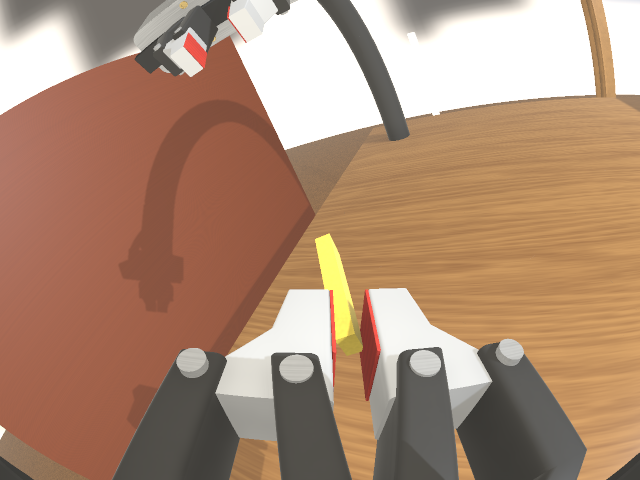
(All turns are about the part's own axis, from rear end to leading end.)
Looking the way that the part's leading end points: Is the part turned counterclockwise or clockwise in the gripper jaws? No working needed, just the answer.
counterclockwise
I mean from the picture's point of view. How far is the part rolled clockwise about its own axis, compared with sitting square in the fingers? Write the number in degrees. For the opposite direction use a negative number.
-21
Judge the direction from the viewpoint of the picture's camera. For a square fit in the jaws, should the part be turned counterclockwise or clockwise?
clockwise
